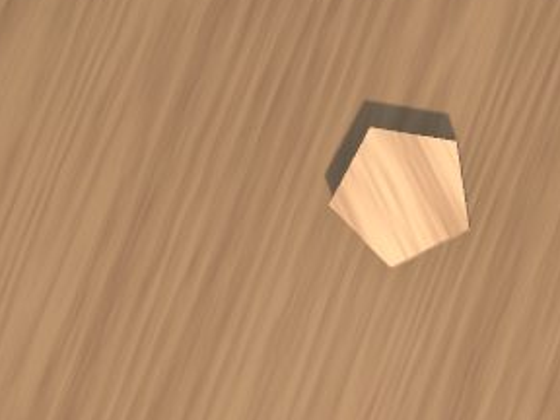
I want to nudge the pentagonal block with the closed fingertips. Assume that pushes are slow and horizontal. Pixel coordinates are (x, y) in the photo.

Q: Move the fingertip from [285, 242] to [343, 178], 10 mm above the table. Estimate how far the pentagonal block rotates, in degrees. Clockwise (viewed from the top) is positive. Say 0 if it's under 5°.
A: 22
